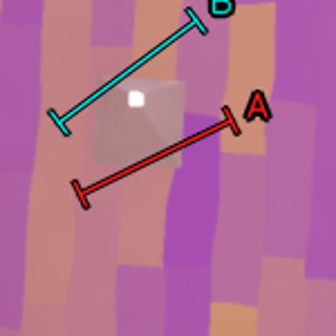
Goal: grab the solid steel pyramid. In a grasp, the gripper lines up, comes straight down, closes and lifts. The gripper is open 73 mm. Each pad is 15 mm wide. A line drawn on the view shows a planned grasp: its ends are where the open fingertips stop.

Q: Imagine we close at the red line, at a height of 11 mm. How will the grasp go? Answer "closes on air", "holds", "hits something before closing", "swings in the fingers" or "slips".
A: slips
